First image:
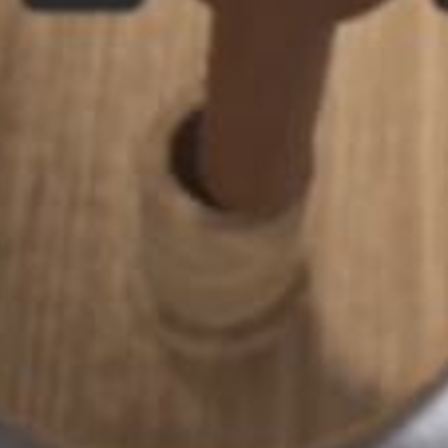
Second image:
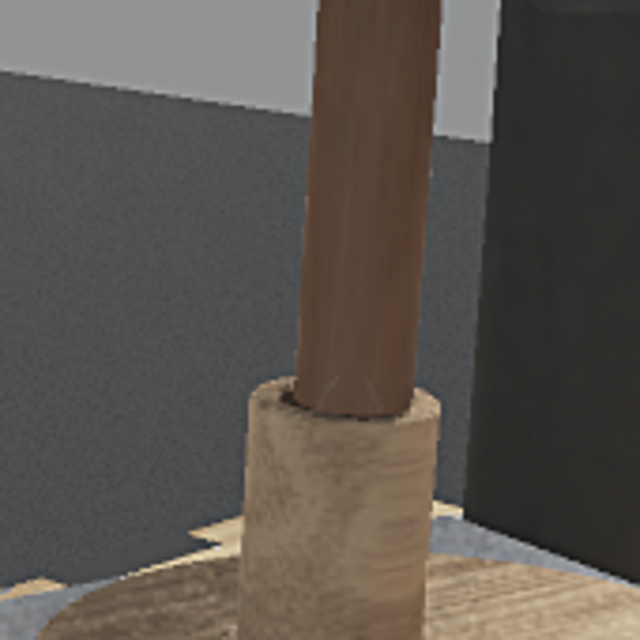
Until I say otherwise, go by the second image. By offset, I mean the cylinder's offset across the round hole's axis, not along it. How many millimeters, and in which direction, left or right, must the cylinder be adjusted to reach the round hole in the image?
0.8 mm, left
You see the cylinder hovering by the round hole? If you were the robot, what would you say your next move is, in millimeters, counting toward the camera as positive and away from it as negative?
-2.5 mm
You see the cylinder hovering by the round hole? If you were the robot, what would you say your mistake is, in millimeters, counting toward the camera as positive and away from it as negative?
+2.5 mm
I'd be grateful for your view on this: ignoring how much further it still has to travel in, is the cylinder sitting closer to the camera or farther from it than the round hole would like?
closer
